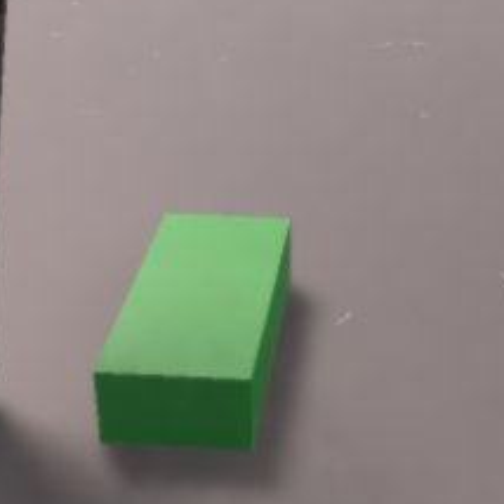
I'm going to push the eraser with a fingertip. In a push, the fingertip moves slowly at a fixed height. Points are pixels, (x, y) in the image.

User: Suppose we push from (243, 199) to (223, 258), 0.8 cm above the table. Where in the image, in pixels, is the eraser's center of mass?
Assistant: (204, 319)

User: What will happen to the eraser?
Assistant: It slides along with almost no turn.
